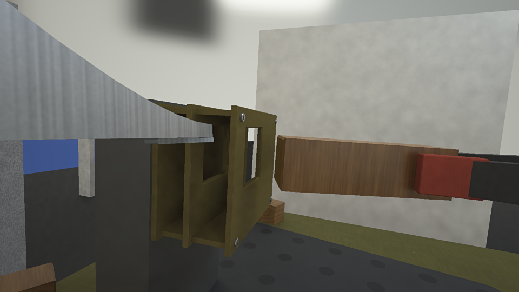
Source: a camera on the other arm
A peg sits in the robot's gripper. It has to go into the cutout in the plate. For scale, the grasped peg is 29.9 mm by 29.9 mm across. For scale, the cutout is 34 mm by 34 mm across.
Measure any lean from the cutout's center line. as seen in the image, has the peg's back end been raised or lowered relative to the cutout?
it's been raised.
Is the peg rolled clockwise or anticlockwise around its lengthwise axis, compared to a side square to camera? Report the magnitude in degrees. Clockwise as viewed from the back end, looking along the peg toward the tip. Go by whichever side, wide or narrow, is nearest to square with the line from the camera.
anticlockwise, 8°
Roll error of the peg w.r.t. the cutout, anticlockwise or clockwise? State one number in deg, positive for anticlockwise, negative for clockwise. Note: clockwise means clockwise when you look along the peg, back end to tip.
0
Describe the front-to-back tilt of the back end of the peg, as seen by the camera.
Leaning away from the camera
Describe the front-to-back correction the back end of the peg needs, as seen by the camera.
Leaning toward the camera
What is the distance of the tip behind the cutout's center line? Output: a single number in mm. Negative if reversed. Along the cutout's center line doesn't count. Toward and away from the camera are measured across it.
1.7
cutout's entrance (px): [253, 155]
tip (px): [278, 160]
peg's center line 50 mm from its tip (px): [357, 165]
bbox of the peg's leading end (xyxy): [273, 136, 283, 188]
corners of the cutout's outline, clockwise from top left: [246, 128], [262, 128], [259, 176], [243, 188]
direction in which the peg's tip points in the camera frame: [-1.00, -0.07, -0.06]
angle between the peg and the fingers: 19°
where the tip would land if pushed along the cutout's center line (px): [254, 158]
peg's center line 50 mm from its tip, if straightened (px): [366, 169]
